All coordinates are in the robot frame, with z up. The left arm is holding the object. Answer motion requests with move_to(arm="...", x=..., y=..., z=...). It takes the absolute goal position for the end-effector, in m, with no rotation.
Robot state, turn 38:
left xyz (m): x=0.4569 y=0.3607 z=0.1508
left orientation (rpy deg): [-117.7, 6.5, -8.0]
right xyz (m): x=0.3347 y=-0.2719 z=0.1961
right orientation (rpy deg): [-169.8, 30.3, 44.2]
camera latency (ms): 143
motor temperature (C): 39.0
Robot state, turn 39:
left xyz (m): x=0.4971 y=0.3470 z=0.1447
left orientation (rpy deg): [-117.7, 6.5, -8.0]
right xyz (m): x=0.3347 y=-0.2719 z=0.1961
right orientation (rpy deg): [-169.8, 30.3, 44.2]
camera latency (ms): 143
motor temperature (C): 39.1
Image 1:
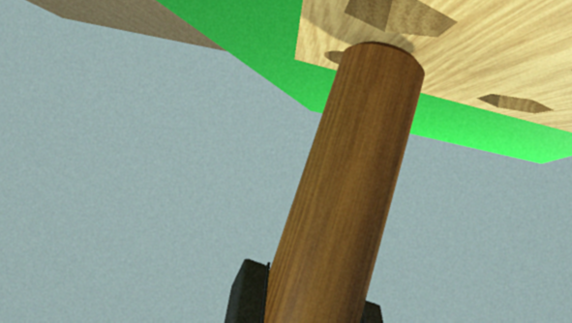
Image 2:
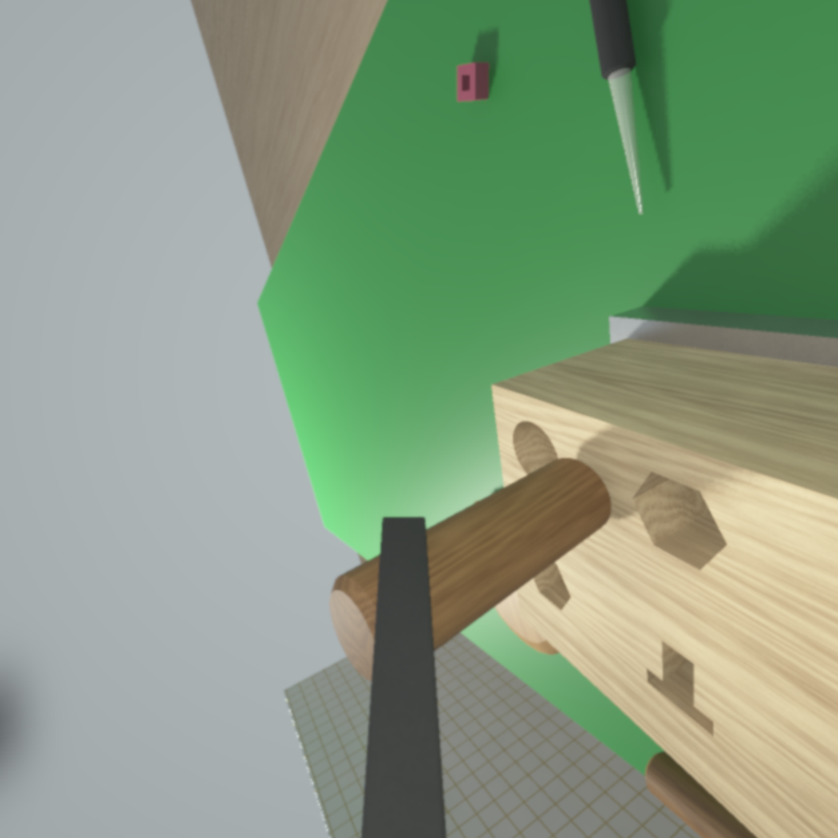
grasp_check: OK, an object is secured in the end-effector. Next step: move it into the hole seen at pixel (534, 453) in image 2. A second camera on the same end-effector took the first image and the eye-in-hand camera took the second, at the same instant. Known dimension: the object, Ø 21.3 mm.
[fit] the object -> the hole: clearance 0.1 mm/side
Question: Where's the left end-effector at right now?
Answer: x=0.4971 y=0.3470 z=0.1447
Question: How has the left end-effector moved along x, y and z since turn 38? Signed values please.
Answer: x=0.0402 y=-0.0137 z=-0.0061
